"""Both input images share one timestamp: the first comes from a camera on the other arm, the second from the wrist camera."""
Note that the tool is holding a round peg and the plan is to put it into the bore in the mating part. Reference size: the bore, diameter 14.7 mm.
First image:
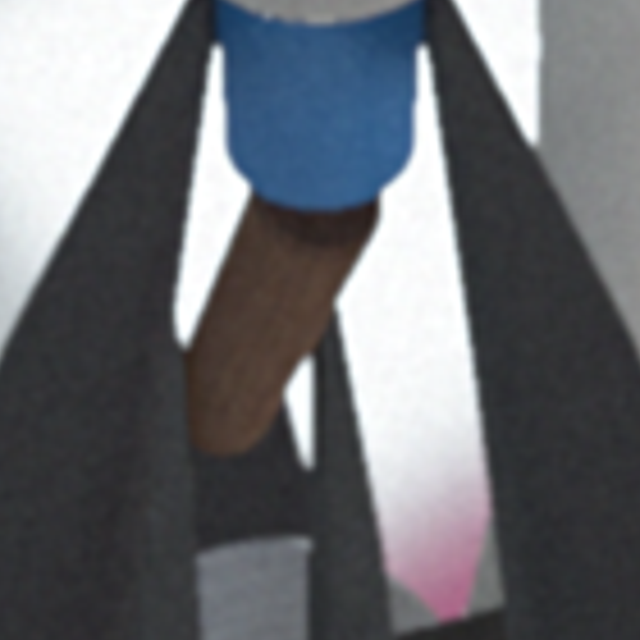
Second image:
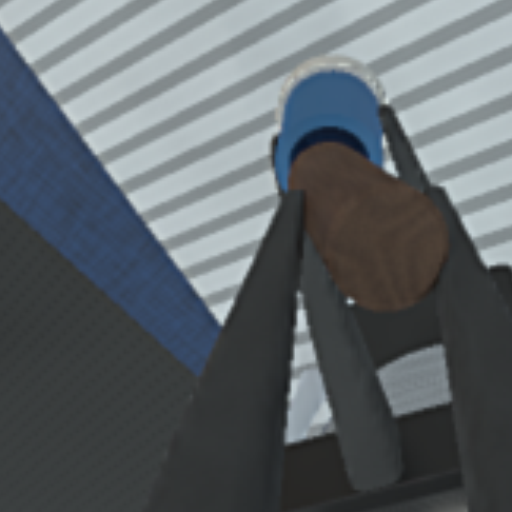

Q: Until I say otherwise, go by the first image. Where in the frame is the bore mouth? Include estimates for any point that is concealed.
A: (319, 136)

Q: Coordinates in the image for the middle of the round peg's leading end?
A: (321, 191)

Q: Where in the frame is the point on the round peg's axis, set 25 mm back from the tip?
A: (267, 301)

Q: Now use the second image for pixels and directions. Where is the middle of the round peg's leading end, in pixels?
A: (327, 183)

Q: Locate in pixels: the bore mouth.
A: (329, 164)

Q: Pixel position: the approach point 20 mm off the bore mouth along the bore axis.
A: (326, 221)

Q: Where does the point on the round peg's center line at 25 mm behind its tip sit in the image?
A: (350, 207)

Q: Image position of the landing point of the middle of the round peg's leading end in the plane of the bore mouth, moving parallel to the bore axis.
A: (329, 164)

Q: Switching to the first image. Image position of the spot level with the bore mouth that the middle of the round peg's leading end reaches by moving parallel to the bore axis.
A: (321, 136)

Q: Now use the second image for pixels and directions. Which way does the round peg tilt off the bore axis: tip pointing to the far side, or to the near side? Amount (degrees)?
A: 20.1° to the far side

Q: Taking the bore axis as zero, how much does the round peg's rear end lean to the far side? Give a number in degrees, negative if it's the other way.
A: -20.1

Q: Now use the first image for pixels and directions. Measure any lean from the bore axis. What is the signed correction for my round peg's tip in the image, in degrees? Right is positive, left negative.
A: -14.2°

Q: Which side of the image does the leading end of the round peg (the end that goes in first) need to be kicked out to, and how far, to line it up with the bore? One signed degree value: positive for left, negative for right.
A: 14.2°
